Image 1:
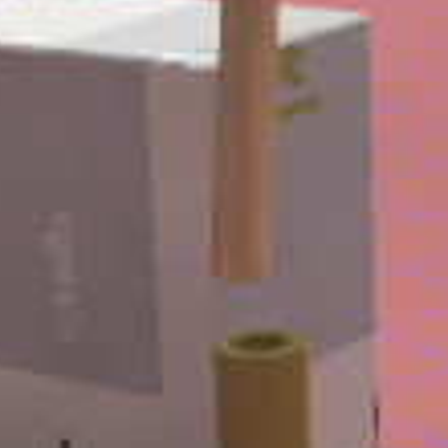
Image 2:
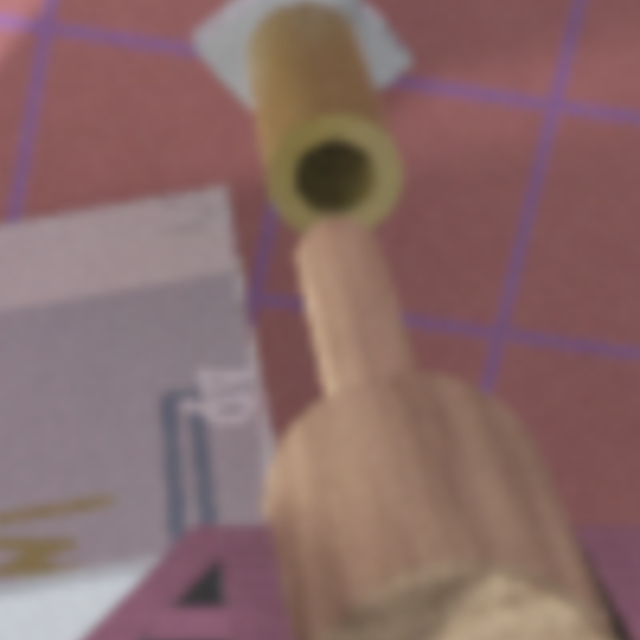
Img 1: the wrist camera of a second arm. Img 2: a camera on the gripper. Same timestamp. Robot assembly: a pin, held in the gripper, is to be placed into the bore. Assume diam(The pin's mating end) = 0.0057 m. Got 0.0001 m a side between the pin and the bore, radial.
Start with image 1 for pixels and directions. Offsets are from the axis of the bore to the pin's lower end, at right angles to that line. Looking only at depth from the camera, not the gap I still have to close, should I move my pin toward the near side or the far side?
Toward the near side.
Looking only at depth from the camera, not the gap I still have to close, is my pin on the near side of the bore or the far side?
It's on the far side.
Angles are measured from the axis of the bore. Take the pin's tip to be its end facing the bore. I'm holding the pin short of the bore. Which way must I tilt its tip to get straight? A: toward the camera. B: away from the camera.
A
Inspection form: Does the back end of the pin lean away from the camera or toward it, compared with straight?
The back end leans 4° toward the camera.
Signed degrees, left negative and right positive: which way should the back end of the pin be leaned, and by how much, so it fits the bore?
-5°
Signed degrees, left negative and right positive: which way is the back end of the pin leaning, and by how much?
+5°
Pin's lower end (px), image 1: (238, 274)
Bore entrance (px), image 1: (260, 342)
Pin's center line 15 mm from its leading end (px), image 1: (244, 130)
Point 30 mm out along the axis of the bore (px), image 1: (248, 45)
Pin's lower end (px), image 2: (339, 256)
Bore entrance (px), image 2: (334, 177)
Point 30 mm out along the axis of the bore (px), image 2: (389, 392)
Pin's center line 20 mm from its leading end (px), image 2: (371, 377)
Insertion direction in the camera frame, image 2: [-0.01, -0.28, 0.96]
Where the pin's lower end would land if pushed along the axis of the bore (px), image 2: (329, 216)
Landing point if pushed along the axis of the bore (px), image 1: (241, 336)
